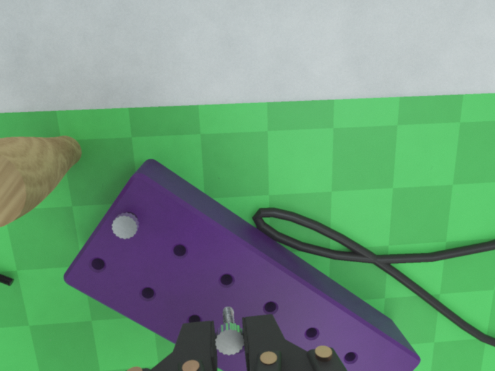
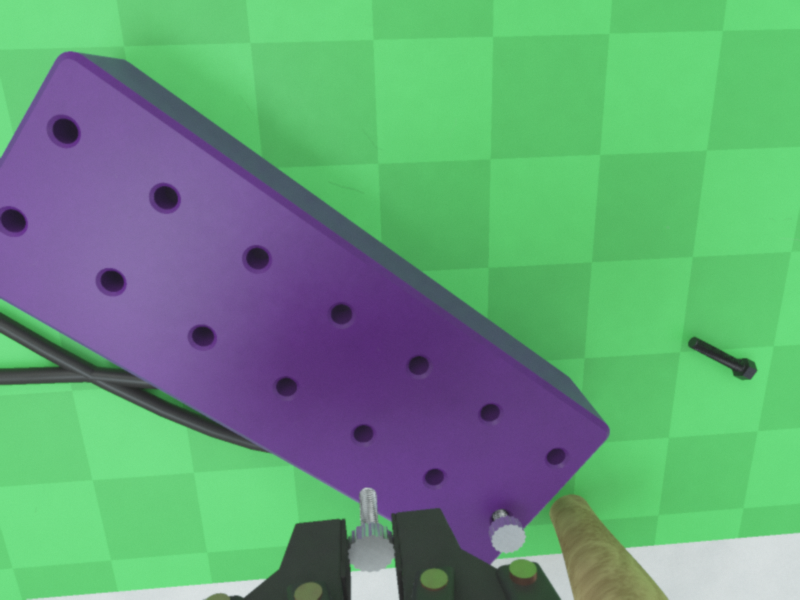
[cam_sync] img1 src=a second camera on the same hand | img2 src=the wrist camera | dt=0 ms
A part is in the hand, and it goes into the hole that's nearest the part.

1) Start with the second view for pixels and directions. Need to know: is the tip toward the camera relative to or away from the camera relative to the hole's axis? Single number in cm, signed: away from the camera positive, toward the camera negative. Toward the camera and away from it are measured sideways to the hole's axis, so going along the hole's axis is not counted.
0.09
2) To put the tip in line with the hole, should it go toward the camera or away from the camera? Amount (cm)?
toward, 0.09 cm
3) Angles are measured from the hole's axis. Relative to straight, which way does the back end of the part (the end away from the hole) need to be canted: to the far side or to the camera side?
Camera side
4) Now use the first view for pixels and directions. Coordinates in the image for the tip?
[228, 311]
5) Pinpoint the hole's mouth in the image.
[226, 280]
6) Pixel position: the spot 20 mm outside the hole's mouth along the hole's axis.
[228, 306]
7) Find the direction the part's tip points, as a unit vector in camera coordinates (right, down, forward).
[-0.08, -0.24, 0.97]
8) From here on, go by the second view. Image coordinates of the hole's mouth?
[363, 435]
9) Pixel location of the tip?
[367, 494]
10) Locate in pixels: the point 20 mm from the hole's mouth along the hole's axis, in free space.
[366, 480]
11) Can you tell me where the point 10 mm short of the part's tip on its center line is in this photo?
[369, 524]
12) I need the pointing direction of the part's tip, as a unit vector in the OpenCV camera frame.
[-0.09, -0.36, 0.93]
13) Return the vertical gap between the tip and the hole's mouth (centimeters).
2.42 cm
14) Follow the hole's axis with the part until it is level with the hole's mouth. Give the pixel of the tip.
[364, 438]
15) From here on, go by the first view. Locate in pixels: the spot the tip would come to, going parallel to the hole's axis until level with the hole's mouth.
[226, 278]
